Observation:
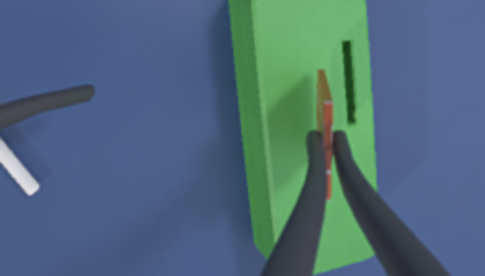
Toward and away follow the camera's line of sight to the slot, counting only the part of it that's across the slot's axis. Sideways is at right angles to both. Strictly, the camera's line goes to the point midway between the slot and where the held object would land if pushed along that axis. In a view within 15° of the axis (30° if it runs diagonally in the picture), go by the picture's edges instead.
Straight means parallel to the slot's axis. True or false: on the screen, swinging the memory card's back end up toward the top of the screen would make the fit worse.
False

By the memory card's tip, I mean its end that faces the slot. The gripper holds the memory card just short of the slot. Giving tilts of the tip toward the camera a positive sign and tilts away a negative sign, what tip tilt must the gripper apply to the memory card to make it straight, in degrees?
+17°

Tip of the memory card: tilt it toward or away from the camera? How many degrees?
Toward, 17°

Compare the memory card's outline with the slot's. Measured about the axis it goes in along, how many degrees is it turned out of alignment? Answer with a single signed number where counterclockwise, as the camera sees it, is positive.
-5 degrees

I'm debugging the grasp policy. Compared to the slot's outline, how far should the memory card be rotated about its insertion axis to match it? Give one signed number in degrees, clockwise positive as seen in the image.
-5°

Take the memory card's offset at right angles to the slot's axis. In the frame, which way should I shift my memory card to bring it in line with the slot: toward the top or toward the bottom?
top

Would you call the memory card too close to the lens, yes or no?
Yes

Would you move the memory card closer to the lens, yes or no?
No

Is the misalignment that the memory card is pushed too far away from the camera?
No
